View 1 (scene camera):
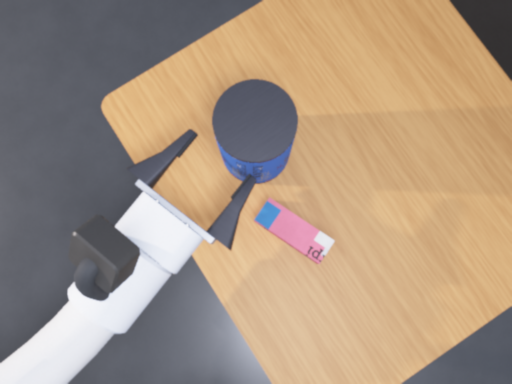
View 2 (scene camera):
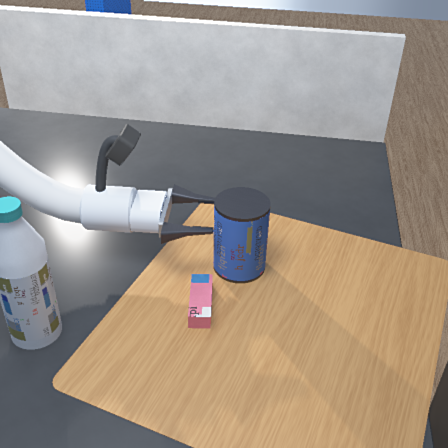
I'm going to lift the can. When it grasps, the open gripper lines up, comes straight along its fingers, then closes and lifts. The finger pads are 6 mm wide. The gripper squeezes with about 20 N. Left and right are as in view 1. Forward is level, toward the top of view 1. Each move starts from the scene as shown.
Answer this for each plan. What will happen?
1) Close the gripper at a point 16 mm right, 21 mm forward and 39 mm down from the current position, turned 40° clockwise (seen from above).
A finger hits the can on the way in.
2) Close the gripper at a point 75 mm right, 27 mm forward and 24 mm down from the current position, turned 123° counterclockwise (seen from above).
The fingers miss it, and close on air.
